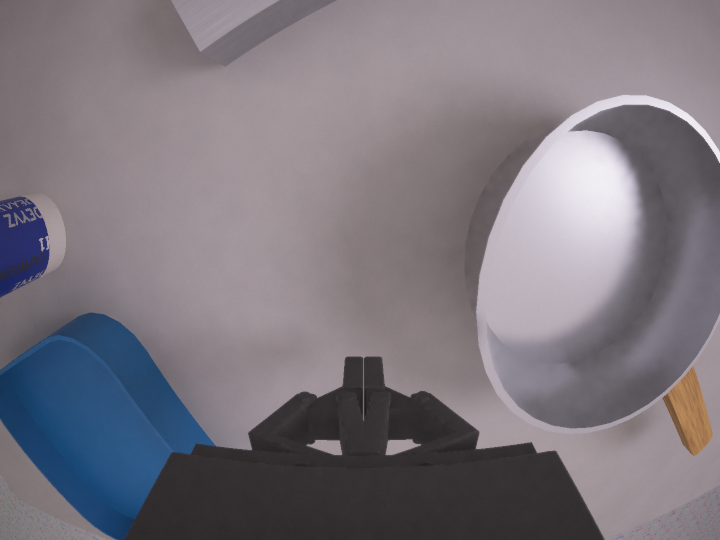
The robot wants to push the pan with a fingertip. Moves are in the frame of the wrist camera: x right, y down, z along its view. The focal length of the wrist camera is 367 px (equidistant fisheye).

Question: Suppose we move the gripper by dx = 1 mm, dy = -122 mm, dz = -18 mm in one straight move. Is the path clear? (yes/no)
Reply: yes

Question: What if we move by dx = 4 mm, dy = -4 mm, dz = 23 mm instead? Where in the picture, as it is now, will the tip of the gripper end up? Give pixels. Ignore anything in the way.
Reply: (370, 352)

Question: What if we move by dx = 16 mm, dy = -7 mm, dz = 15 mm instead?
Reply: (398, 351)
